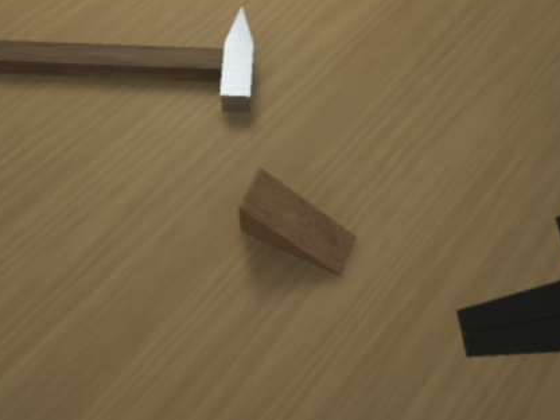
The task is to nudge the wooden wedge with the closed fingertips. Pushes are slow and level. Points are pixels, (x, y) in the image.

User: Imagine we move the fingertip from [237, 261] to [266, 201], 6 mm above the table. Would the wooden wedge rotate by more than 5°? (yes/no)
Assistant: yes
